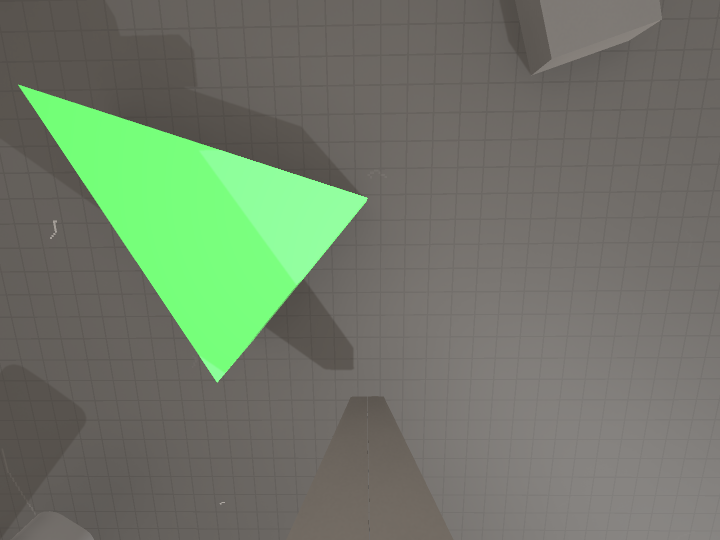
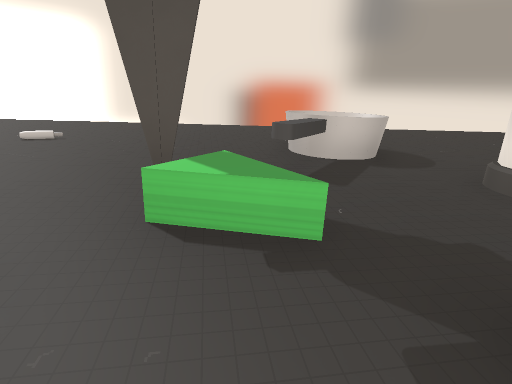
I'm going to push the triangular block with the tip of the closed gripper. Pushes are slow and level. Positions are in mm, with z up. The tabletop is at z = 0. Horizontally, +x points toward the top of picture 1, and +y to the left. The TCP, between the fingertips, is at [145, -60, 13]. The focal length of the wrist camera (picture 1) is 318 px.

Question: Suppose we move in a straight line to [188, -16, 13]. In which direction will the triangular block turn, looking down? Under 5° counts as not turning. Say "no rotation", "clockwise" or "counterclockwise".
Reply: clockwise

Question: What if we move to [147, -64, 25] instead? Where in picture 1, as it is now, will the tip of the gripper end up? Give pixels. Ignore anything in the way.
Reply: [378, 423]

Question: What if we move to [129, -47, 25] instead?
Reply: [328, 469]

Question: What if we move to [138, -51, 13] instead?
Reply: [342, 422]

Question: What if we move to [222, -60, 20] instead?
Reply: [368, 187]

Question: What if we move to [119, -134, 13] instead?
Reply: [560, 469]
